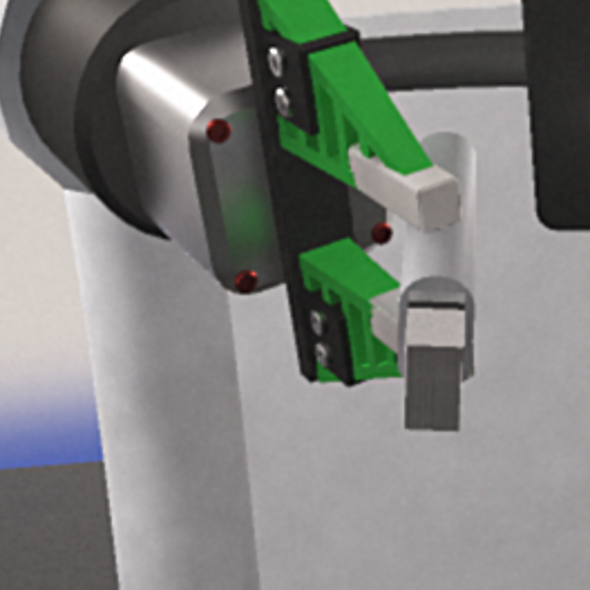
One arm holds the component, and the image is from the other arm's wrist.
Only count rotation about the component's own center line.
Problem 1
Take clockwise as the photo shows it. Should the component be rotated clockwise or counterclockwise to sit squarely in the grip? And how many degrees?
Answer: 7 degrees counterclockwise
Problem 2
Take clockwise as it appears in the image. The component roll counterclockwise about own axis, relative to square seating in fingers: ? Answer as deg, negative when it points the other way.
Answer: -7
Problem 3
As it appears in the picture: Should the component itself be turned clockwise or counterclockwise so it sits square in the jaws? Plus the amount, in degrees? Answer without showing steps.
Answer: 7 degrees counterclockwise
